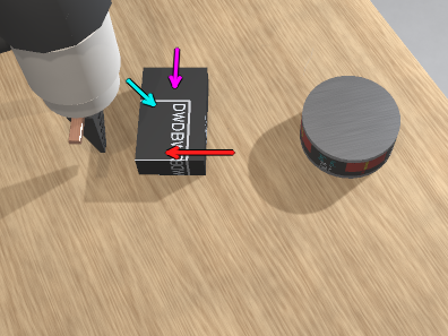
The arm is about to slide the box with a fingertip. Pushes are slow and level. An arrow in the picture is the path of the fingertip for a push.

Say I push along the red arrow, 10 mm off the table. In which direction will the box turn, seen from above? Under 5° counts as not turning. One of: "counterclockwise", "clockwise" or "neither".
clockwise
